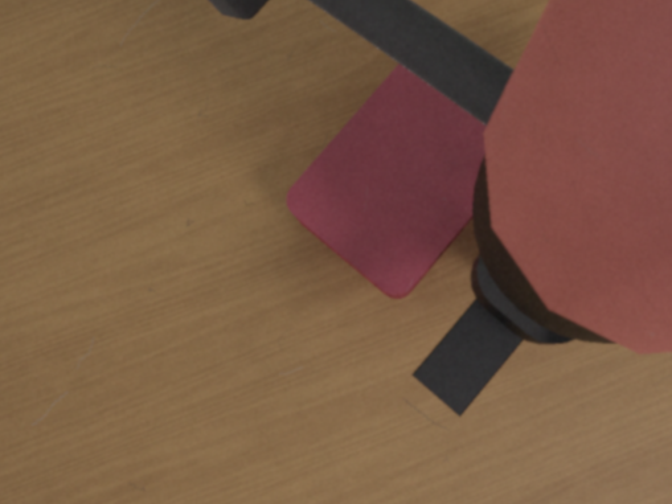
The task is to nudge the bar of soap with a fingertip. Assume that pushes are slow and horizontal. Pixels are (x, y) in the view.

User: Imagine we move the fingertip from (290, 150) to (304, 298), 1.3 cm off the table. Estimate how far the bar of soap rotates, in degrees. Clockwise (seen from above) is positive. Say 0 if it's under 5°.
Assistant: -28
